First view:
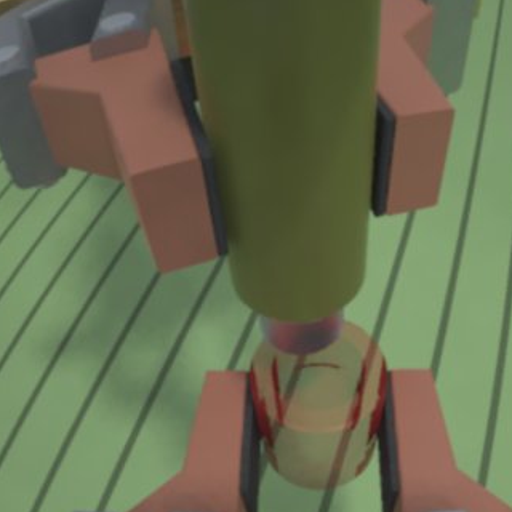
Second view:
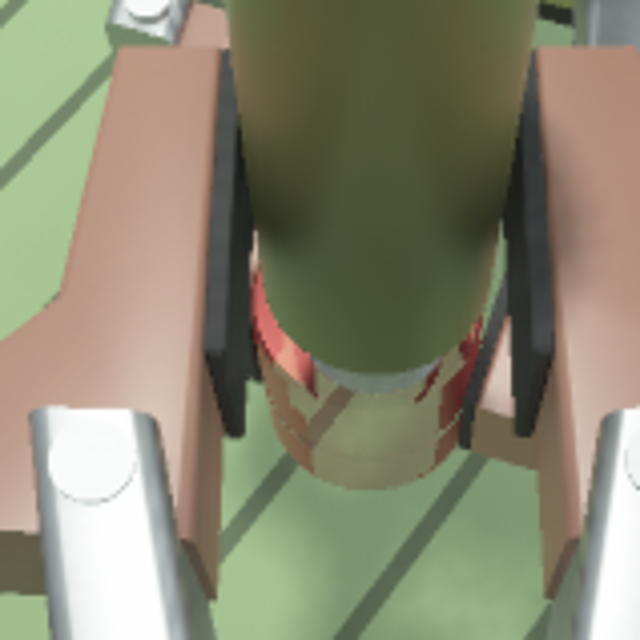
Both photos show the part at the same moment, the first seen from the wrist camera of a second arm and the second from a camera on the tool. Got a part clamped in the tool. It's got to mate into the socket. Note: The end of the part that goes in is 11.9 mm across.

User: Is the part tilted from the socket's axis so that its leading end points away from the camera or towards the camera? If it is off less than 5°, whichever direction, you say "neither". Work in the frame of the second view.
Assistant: neither
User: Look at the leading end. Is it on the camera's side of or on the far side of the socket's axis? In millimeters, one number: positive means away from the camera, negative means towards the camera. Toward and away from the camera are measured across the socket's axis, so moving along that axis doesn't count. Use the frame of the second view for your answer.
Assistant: -5
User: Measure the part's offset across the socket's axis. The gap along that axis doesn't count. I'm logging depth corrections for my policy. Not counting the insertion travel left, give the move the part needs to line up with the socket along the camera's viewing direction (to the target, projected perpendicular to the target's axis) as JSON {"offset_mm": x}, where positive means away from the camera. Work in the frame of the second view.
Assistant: {"offset_mm": 5}
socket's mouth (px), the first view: [318, 369]
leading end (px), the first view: [301, 322]
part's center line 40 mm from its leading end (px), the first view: [286, 62]
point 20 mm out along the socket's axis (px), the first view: [317, 277]
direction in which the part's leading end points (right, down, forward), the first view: [-0.01, 0.55, 0.83]
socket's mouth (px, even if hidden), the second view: [367, 298]
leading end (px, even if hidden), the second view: [375, 327]
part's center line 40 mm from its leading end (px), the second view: [380, 49]
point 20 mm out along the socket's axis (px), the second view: [365, 182]
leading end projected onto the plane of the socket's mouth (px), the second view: [376, 352]
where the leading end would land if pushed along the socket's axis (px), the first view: [302, 343]
